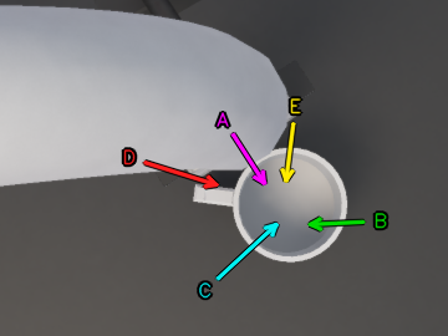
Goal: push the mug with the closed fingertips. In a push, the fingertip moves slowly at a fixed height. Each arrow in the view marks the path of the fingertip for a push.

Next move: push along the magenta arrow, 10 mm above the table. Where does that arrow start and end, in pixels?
From (233, 134) to (264, 182)

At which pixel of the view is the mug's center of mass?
(279, 203)

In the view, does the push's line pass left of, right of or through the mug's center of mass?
Through it

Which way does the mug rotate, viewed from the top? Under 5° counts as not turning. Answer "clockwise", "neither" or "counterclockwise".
neither
